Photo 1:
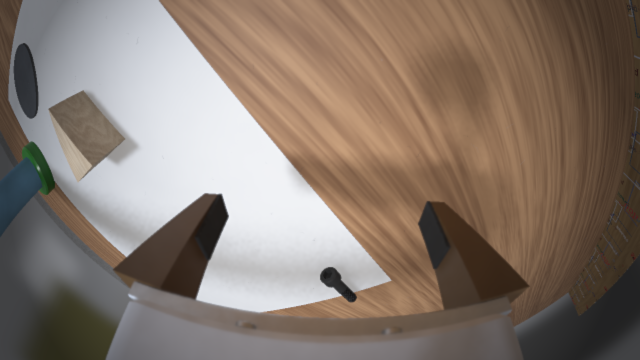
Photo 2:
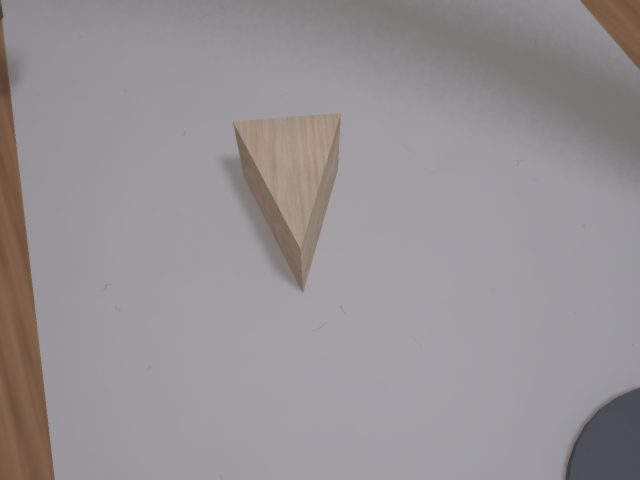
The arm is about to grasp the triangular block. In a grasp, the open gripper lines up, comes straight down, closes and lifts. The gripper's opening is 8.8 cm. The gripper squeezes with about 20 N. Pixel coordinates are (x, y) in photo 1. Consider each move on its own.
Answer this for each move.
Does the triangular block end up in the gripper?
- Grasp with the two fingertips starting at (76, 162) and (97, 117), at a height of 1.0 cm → Yes
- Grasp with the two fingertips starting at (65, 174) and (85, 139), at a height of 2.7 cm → No
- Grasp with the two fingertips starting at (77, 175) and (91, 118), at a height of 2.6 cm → Yes
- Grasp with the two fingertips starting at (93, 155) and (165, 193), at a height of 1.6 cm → No
